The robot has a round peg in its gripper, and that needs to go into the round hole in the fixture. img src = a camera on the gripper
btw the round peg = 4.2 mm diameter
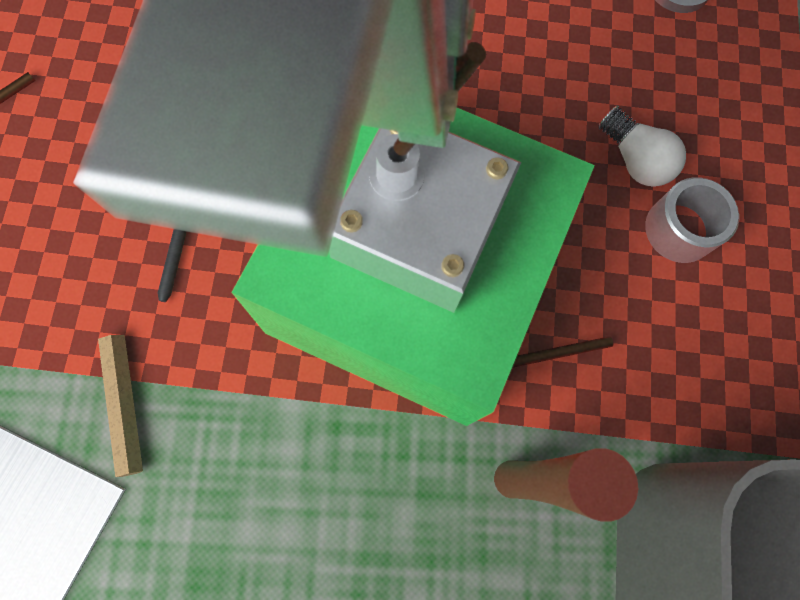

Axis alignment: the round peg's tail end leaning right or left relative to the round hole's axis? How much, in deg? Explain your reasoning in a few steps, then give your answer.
Bottom at [401, 147]
30 mm back along its center line: [447, 88]
If it were straight, that would be at [406, 76]
The difference has a component of 42.1 px right
At about 4.8 px/mm, that's 42.1 / 4.8 = 8.8 mm
Its tail end leans asin(8.8 / 30) = 17° that way, so its bottom points left
So: right, 17°
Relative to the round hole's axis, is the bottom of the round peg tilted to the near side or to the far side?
far side
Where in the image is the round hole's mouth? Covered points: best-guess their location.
[398, 153]
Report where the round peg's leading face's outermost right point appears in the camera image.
[409, 149]
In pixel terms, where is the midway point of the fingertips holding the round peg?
[433, 92]
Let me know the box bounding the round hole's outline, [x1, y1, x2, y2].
[388, 144, 407, 162]
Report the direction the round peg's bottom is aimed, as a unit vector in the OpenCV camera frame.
[-0.33, 0.19, 0.93]
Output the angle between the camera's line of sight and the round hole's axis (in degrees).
28°
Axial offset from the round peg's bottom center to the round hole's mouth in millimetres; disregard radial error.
3.8 mm
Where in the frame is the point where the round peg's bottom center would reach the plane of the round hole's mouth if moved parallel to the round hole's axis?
[400, 154]
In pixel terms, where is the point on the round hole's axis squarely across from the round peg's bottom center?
[398, 146]
